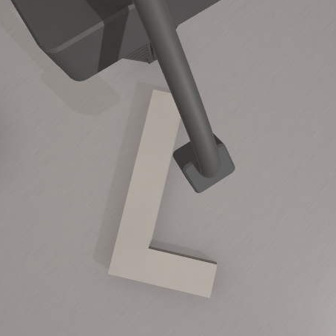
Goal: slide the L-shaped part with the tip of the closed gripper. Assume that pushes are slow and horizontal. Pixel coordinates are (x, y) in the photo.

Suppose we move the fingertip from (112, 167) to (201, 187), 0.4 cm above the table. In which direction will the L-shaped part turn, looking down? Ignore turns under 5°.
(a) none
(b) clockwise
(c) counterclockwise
b
